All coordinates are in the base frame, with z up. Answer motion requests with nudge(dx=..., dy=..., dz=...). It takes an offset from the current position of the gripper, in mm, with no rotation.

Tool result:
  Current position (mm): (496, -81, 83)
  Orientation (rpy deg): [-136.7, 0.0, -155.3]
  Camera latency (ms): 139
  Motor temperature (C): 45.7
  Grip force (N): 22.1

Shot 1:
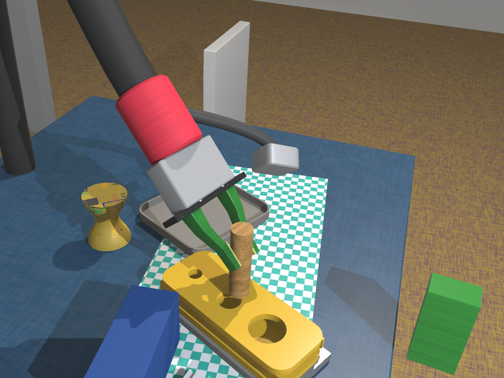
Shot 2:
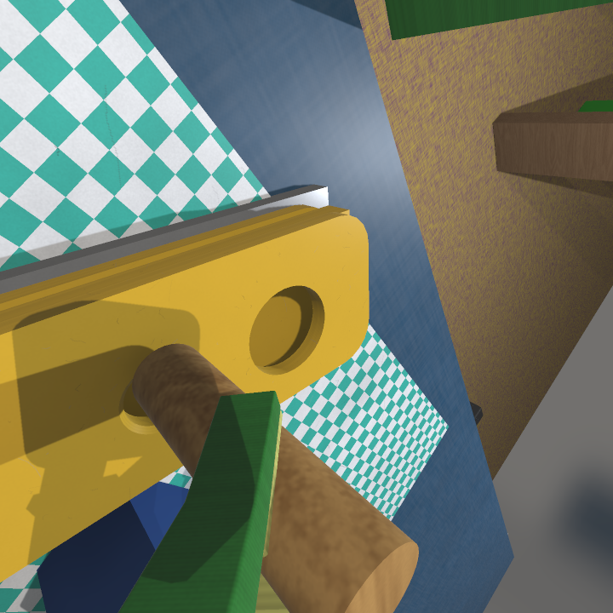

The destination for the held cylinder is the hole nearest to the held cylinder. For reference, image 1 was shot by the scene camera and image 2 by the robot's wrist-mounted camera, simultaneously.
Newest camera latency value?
139 ms

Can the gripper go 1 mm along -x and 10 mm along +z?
nudge(dx=-1, dy=0, dz=10)
